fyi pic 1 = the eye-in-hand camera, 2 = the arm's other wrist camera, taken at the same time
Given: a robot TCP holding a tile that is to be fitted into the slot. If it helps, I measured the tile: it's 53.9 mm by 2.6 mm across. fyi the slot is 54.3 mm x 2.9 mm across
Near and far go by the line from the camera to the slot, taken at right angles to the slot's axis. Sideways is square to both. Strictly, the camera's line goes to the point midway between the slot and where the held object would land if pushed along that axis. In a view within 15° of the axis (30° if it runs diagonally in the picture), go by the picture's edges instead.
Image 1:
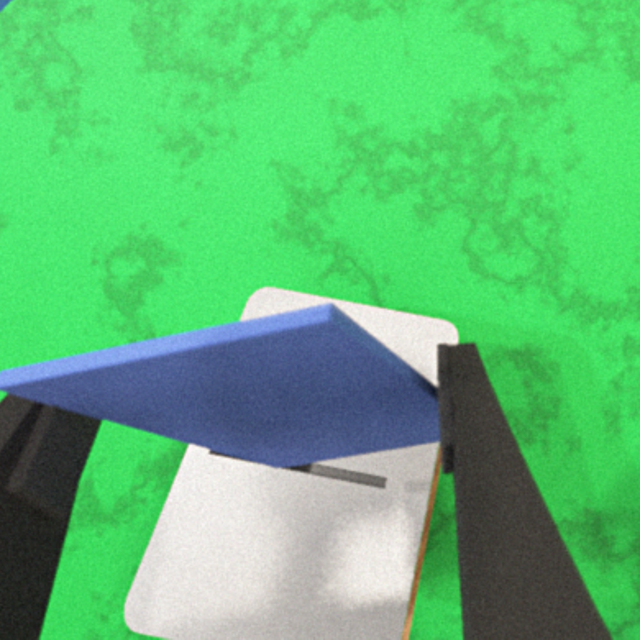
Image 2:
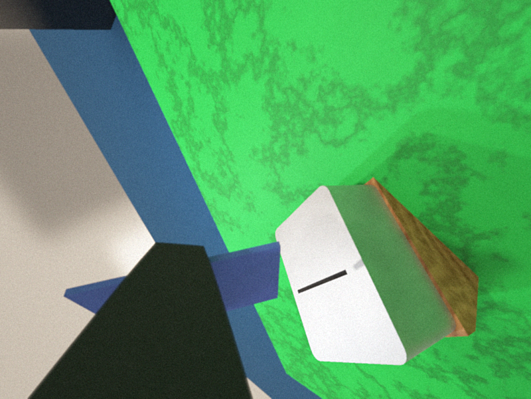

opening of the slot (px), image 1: (297, 466)
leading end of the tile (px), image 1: (377, 446)
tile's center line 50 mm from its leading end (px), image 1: (260, 393)
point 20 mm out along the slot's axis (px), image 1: (282, 462)
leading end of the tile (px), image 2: (278, 274)
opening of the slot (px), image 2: (318, 283)
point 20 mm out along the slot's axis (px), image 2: (292, 290)
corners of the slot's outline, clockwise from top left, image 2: (297, 289), (345, 269), (347, 274), (298, 294)
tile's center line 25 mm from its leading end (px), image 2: (226, 287)
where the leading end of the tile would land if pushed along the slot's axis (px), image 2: (340, 259)
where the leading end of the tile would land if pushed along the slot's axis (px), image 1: (389, 456)
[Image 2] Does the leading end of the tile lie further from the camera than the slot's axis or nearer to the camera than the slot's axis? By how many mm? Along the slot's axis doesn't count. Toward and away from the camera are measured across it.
nearer, 25.4 mm
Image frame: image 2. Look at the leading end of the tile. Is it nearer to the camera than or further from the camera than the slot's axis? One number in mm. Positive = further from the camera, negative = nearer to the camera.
-25.4
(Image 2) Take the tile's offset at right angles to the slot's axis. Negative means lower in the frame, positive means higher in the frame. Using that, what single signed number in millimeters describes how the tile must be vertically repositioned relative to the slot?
-9.5 mm
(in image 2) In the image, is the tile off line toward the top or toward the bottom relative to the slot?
Toward the top
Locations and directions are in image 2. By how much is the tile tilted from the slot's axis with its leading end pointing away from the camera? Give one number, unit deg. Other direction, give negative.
-20.7
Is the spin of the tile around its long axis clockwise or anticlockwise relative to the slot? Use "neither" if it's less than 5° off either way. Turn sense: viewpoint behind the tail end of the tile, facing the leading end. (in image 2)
anticlockwise
